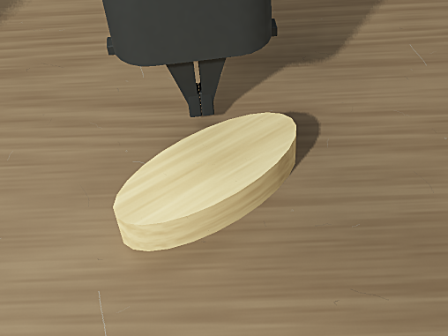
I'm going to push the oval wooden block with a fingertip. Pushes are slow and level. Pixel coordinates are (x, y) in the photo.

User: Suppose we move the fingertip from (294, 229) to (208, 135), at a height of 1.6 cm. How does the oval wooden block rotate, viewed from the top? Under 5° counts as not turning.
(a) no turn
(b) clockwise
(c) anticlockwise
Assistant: c
